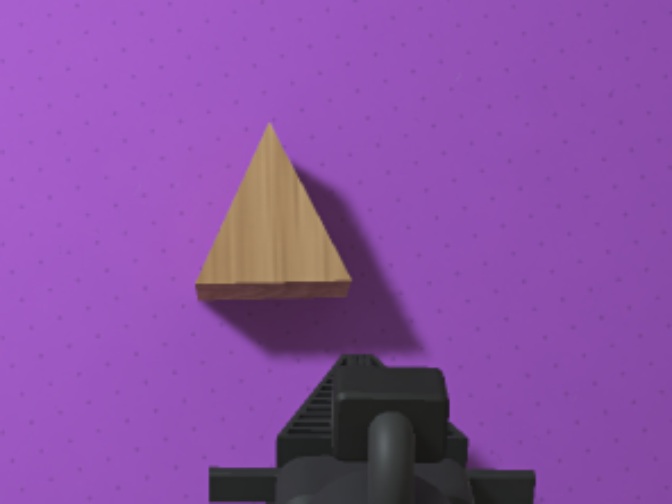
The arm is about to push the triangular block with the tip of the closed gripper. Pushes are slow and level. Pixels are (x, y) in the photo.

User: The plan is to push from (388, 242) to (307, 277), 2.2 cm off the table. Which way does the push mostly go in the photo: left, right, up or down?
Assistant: left

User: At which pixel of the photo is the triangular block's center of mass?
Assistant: (271, 238)

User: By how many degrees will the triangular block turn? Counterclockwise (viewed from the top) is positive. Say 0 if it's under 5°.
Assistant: -38
